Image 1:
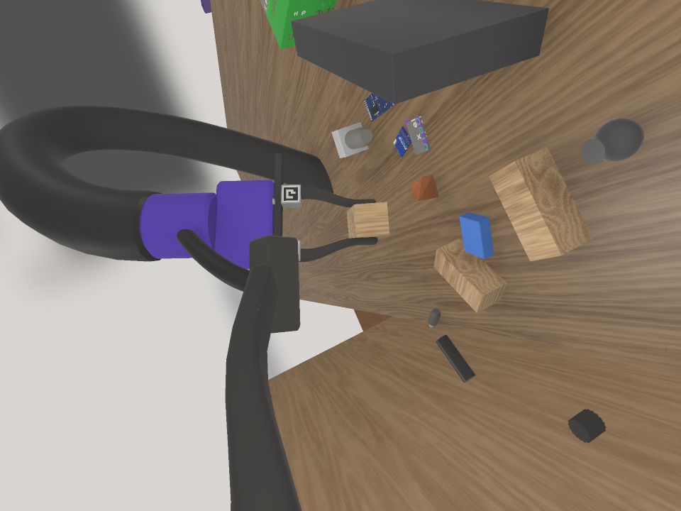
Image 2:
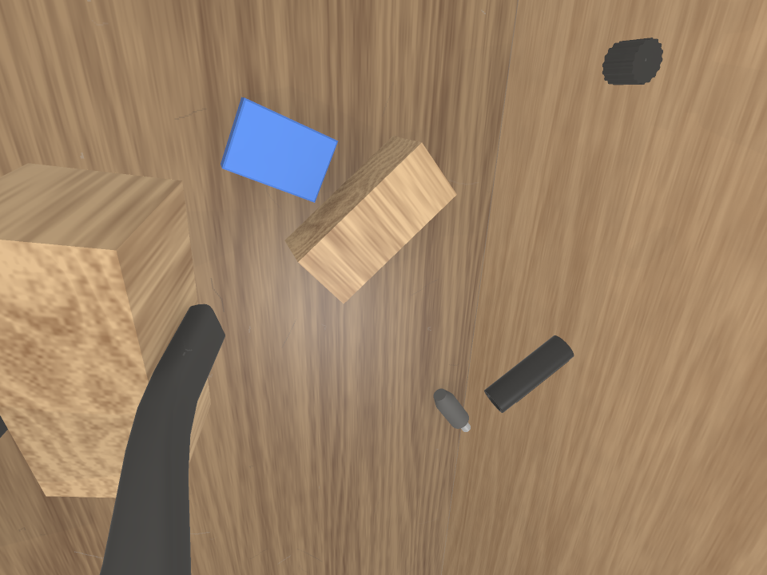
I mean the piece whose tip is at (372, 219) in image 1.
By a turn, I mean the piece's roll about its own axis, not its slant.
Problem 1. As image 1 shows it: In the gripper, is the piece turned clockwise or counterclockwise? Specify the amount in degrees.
counterclockwise, 5°
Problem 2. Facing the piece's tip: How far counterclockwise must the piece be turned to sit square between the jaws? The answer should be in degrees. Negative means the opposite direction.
-5
